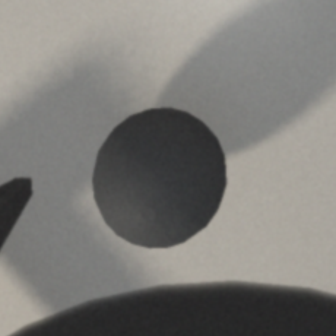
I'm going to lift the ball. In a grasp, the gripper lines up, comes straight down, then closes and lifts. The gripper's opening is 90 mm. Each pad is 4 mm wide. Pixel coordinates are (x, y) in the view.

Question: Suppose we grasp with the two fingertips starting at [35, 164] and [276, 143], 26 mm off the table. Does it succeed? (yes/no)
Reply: yes
